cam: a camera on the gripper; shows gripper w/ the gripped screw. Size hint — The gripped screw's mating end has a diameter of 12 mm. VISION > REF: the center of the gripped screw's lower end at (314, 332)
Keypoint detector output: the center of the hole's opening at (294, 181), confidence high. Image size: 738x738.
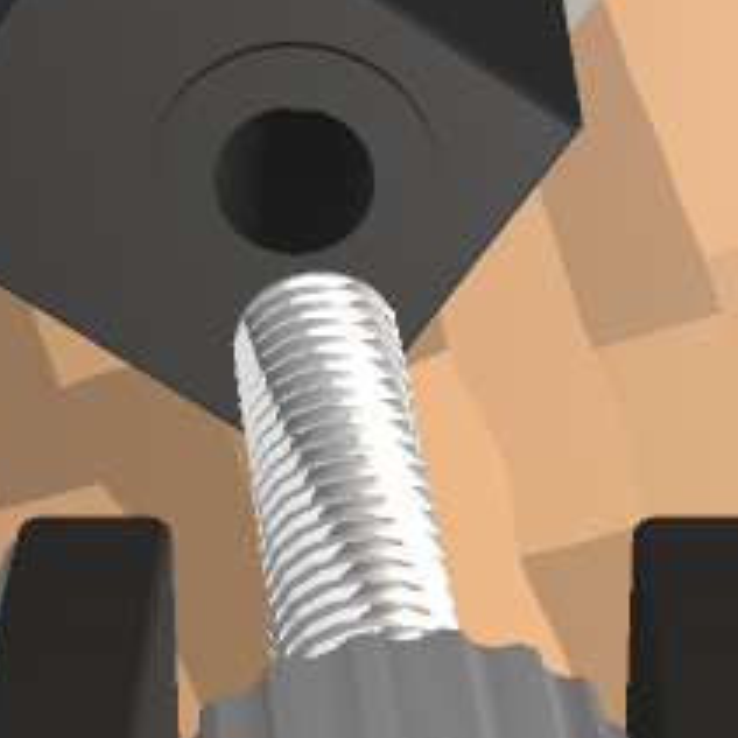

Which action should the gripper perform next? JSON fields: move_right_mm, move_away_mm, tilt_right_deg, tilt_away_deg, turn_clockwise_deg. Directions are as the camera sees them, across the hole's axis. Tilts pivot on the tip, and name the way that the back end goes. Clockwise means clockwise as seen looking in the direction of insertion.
{"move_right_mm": -2.4, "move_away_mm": 1.9, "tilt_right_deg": -8, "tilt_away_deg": -11, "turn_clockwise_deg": 0}
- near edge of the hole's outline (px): (299, 107)
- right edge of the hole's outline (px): (374, 187)
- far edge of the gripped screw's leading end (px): (307, 393)
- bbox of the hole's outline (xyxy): [213, 106, 375, 254]
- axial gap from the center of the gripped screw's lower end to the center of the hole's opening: 30.4 mm
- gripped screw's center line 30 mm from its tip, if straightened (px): (300, 554)
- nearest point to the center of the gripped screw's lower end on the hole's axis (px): (279, 353)
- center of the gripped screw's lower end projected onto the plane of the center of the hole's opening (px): (325, 162)
